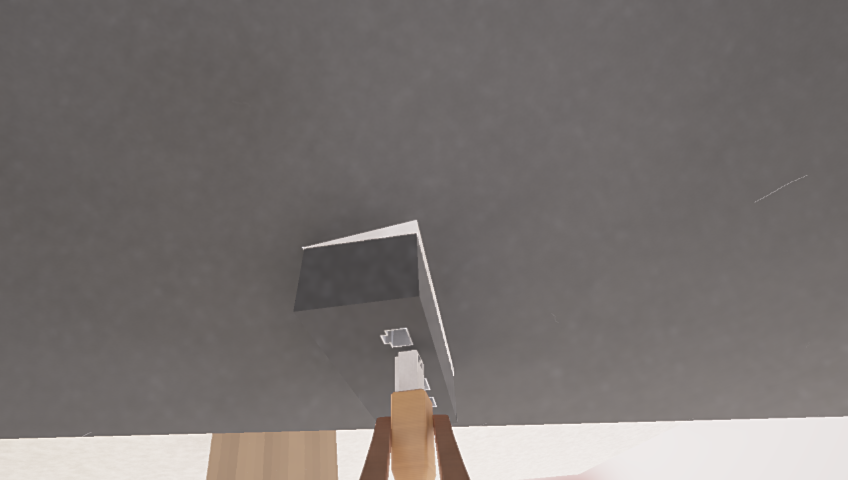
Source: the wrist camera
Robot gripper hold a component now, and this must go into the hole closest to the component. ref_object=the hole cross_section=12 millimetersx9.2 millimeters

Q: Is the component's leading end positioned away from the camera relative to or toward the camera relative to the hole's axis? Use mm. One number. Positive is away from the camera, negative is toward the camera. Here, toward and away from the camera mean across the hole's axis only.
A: 7.6
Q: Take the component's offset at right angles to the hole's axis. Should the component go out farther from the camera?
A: No
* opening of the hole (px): (399, 337)
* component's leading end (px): (411, 357)
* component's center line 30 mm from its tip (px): (413, 443)
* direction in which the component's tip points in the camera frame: [-0.04, -0.77, 0.64]
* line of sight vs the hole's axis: 62°
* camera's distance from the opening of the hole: 15.9 cm
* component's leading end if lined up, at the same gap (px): (399, 348)
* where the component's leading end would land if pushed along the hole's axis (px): (410, 347)
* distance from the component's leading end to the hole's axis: 8.7 mm
